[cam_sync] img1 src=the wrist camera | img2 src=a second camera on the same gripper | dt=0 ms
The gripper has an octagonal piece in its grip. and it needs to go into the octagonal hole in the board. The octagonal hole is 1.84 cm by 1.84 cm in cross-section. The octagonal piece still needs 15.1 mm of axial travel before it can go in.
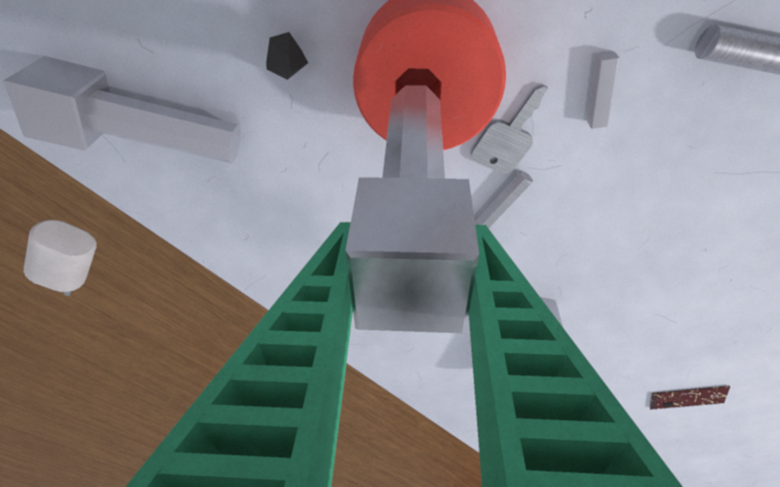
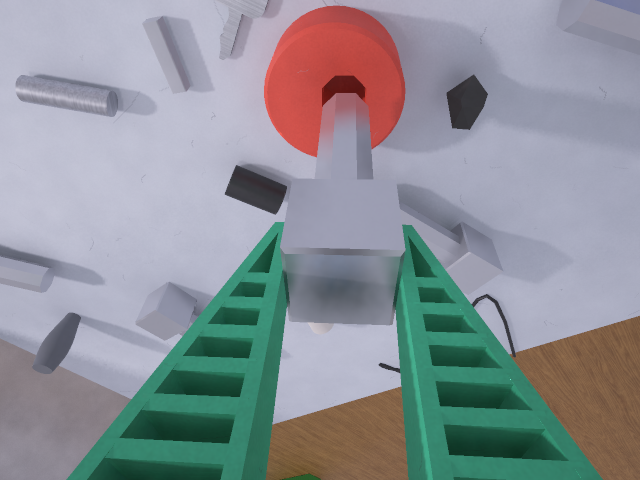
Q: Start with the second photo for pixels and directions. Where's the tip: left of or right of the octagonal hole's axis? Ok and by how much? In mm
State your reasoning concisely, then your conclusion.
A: Tip at (345, 114), octagonal hole at (343, 97)
Gap along the axis ≈ 15.1 mm
Pushed straight in, it lands at (345, 98)
Its miss has a component of 1.8 px right
Scale that way ≈ 2.39 px/mm
Offset = 1.8 / 2.39 = 0.8 mm
So: Right, 0.8 mm

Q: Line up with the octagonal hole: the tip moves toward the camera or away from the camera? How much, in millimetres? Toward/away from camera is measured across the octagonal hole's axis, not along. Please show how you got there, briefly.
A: The second photo: tip at (345, 114), octagonal hole at (343, 97)
The first photo: tip at (415, 108), octagonal hole at (417, 91)
Let g be the gap along the axis, d the offset away from the second photo's camera, and s the offset to the right in the second photo
s ≈ 0.8 mm
In the second photo it looks 6.4 mm out along the axis: 0.41 g + 0.91 d = 6.4
In the first photo it looks 6.0 mm out along the axis: 0.41 g - 0.91 d - 0.01 s = 6.0
Solving: g = 15.1 mm, d = 0.2 mm
So: Toward, 0.2 mm
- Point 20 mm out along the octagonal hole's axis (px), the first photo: (417, 115)
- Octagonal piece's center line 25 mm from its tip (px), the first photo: (414, 144)
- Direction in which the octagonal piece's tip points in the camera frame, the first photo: [0.06, -0.68, 0.73]
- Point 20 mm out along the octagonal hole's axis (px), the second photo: (343, 120)
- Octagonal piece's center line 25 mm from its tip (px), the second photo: (344, 148)
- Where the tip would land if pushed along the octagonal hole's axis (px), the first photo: (415, 91)
